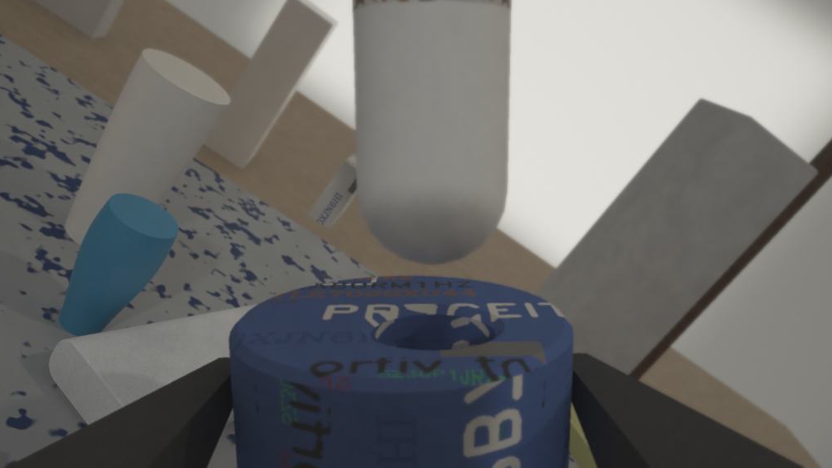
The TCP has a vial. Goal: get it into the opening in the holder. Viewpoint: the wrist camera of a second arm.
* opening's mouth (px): (432, 324)
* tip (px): (432, 261)
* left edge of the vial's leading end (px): (417, 261)
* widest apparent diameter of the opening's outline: 126 px
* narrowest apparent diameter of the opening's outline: 40 px
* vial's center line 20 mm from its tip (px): (432, 151)
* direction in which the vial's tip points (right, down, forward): [0.01, 0.98, 0.19]
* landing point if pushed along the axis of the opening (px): (432, 363)
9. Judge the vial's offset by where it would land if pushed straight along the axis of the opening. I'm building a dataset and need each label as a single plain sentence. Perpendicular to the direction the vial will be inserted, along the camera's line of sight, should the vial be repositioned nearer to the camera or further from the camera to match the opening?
It should be repositioned further from the camera.
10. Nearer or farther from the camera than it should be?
nearer
